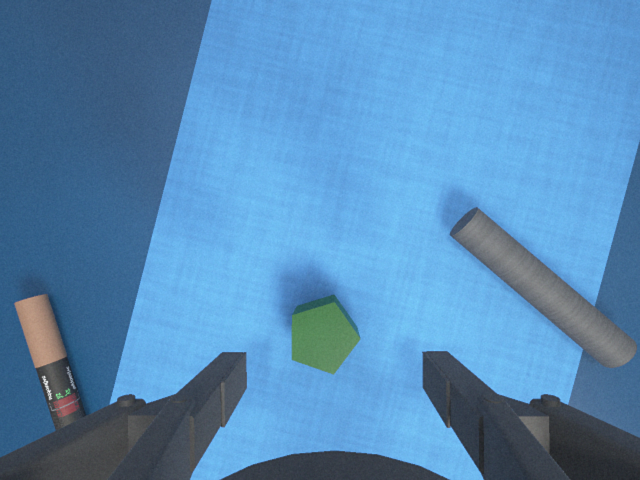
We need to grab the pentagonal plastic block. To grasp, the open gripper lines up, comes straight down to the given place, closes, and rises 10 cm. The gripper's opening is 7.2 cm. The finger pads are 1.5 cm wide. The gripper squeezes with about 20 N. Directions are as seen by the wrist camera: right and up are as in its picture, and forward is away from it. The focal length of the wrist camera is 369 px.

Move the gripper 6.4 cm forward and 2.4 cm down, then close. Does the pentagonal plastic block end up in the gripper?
No.

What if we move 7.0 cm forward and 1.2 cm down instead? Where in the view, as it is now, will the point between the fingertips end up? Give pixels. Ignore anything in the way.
[329, 348]

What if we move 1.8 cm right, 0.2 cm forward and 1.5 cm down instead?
[376, 404]
